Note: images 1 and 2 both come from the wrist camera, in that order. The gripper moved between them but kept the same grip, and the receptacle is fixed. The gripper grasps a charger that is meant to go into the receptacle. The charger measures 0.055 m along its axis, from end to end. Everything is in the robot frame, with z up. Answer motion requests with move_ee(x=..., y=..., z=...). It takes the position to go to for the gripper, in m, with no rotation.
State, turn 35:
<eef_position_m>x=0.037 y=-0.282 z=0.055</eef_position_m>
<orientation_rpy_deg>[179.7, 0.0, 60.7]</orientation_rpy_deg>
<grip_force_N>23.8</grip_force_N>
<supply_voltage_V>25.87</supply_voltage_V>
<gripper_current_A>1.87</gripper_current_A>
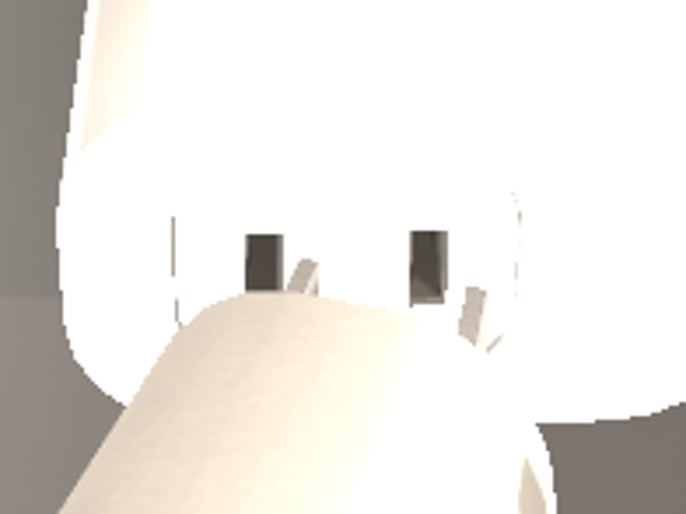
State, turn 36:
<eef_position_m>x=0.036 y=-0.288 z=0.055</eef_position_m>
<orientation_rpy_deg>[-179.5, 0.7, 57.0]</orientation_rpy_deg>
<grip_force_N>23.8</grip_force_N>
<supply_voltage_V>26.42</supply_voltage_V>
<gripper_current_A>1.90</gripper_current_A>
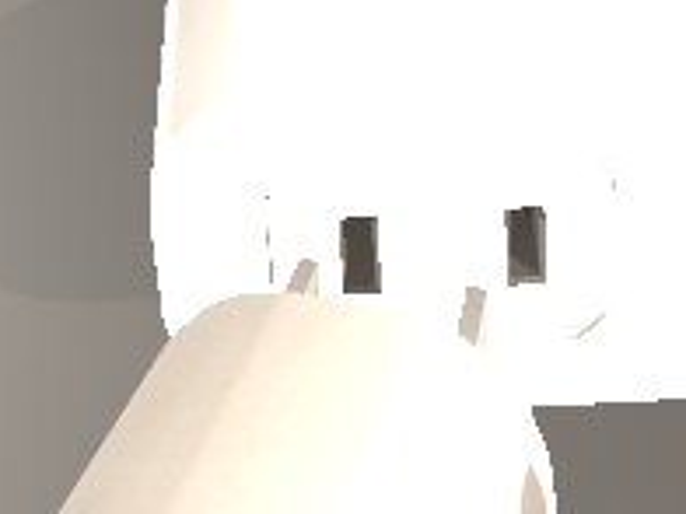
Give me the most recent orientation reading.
[-179.5, 0.7, 57.0]

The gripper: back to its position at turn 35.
move_ee(x=0.037, y=-0.282, z=0.055)

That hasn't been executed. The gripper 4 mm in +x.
move_ee(x=0.040, y=-0.288, z=0.055)
